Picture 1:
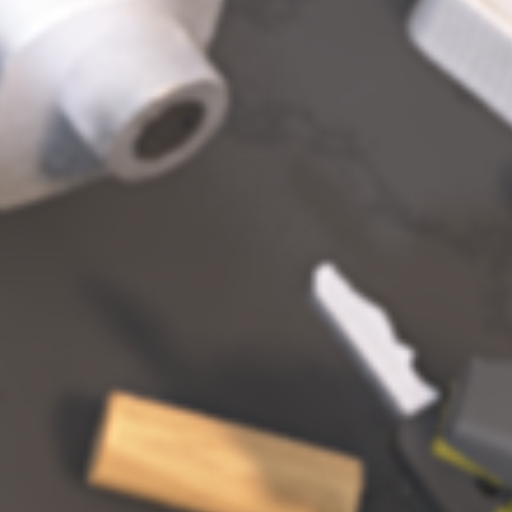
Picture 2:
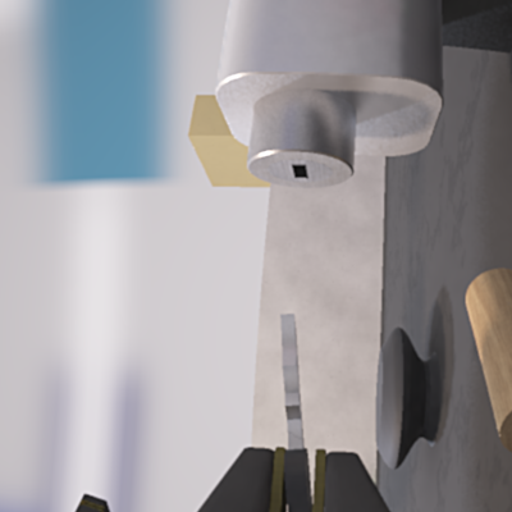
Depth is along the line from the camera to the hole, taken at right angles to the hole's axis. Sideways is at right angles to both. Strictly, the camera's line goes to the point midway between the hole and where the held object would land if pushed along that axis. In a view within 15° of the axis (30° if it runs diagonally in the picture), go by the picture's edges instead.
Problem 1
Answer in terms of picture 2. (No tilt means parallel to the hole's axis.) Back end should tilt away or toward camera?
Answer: away
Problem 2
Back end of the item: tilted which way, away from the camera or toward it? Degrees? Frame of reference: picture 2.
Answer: Toward the camera, 8°
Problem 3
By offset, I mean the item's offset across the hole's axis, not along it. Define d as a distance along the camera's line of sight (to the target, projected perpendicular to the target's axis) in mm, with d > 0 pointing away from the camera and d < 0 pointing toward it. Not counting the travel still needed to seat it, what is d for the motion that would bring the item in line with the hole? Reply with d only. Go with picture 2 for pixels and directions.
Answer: 7
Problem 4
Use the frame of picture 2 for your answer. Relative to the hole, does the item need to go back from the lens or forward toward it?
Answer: Back from the lens, 7 mm.
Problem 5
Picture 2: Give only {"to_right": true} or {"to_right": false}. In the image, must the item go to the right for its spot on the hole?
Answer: {"to_right": true}
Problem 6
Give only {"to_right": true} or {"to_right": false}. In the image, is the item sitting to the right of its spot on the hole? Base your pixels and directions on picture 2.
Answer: {"to_right": false}
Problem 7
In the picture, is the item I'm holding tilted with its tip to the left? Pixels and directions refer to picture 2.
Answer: Yes
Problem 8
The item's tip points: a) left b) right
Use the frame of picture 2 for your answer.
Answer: a
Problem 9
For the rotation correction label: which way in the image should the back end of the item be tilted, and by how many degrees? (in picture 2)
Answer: Left, 6°
